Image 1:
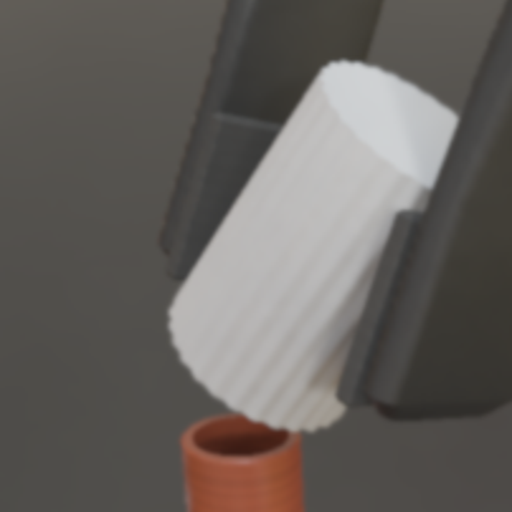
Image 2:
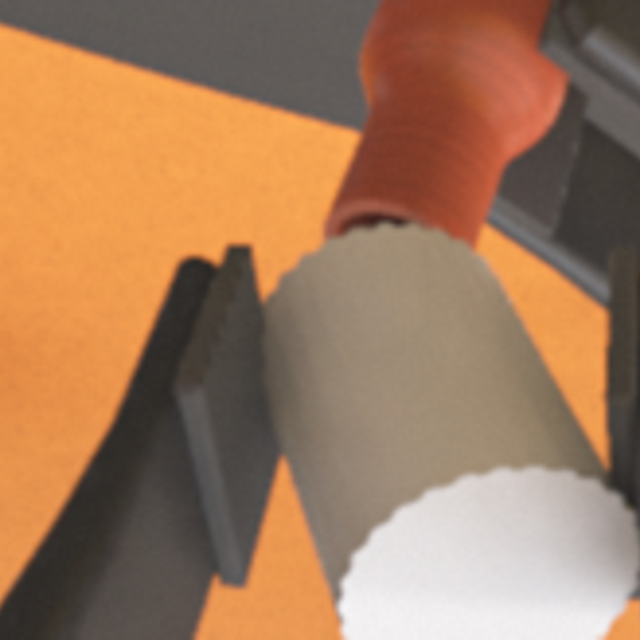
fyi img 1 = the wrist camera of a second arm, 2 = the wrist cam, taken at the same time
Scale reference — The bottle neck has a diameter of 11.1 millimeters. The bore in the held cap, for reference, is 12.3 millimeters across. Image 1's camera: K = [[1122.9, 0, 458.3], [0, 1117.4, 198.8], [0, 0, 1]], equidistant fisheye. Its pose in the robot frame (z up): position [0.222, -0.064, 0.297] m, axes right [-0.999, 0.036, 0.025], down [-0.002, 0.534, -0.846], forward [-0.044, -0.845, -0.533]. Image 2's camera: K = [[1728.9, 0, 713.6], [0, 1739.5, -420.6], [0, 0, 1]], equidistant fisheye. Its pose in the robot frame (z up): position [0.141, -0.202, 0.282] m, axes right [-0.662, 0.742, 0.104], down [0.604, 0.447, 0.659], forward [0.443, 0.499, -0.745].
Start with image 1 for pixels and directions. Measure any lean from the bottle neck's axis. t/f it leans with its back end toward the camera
true

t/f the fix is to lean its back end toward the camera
false

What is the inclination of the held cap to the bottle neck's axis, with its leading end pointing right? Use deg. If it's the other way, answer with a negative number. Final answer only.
-30.1

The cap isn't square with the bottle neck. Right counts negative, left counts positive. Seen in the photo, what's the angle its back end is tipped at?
-30.1°

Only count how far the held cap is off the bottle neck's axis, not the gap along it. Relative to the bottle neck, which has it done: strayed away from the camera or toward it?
toward

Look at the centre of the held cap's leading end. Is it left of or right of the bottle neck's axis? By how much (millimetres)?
right, 2.2 mm
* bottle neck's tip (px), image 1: (240, 435)
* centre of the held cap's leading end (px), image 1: (259, 354)
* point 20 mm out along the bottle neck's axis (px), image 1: (230, 227)
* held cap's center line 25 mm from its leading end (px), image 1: (410, 141)
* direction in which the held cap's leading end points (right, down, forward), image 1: [-0.56, 0.74, 0.37]
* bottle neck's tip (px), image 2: (393, 253)
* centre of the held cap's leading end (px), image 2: (382, 333)
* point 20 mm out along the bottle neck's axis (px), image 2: (310, 477)
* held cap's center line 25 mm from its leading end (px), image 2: (488, 573)
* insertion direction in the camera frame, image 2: [0.15, -0.47, 0.87]
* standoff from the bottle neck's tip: 8.3 mm
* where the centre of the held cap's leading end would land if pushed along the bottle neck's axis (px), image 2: (414, 245)
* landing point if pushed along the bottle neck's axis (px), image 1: (264, 437)

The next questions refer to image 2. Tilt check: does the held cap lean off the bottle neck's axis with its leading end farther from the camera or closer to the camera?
farther

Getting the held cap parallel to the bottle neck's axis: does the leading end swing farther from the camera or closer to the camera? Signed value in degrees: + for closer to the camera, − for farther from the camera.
27.0

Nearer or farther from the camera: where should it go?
farther

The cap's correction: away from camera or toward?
Away from the camera.
